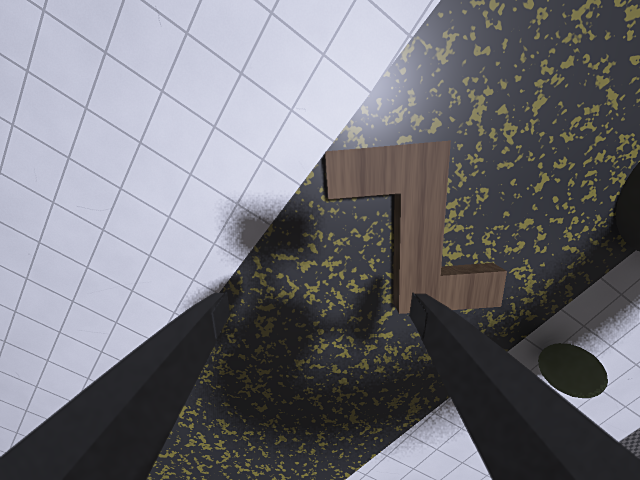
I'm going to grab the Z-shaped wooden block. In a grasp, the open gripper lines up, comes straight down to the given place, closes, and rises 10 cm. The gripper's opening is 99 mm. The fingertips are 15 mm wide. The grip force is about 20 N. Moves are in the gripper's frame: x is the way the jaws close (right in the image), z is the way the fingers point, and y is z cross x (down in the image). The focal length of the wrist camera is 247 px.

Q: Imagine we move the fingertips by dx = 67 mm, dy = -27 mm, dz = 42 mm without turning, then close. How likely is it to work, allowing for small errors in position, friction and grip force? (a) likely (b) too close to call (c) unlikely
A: a
